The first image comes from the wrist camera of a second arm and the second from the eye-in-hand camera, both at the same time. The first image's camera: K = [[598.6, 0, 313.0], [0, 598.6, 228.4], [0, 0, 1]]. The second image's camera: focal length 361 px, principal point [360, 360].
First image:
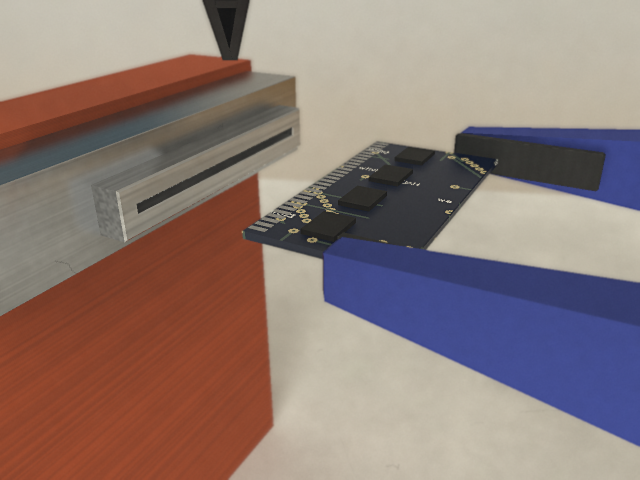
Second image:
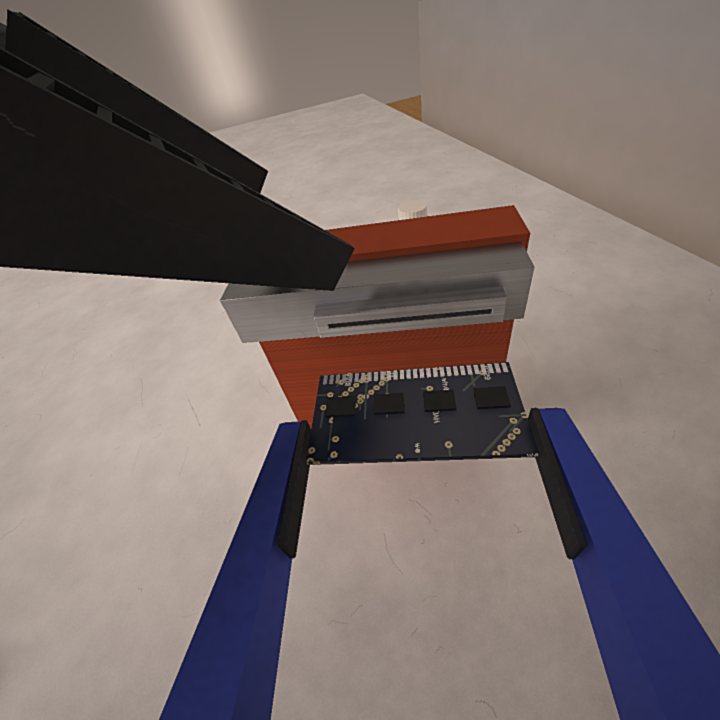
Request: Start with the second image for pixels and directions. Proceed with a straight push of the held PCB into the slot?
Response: Yes. It's lined up and straight, so slide it straight in.
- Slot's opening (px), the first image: [228, 164]
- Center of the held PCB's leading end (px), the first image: [320, 181]
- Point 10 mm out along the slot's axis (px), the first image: [263, 170]
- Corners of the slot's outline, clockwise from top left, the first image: [139, 203], [291, 127], [292, 135], [140, 213]
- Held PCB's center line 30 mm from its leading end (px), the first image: [456, 207]
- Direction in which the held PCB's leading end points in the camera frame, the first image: [-0.87, -0.21, 0.45]
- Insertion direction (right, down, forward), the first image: [-0.87, -0.21, 0.45]
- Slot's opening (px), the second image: [407, 319]
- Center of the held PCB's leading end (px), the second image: [411, 370]
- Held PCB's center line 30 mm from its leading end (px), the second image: [417, 458]
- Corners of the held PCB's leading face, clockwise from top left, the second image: [322, 374], [505, 361], [505, 365], [323, 378]
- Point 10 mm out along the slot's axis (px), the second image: [408, 338]
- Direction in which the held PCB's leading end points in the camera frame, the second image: [0.05, -0.72, 0.69]
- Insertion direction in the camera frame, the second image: [0.05, -0.72, 0.69]
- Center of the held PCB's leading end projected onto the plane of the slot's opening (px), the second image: [407, 319]
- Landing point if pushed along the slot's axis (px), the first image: [227, 163]
